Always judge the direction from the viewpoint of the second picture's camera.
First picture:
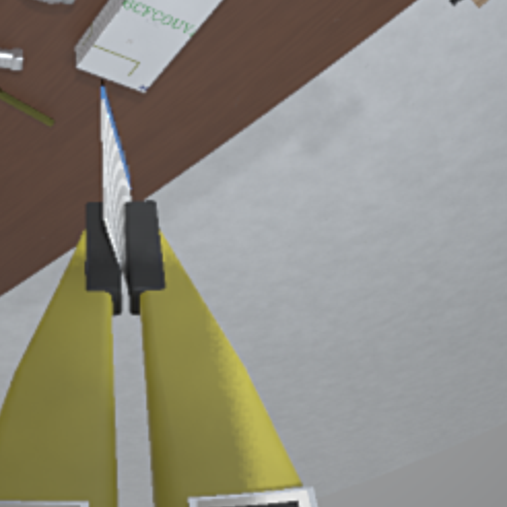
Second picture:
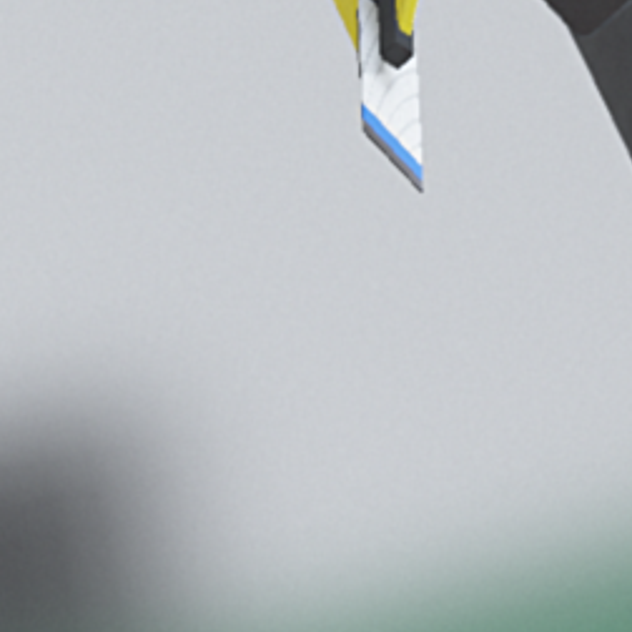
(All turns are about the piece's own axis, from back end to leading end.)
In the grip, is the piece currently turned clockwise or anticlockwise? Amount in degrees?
Clockwise, 13°
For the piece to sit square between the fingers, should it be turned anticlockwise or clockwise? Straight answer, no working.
Anticlockwise
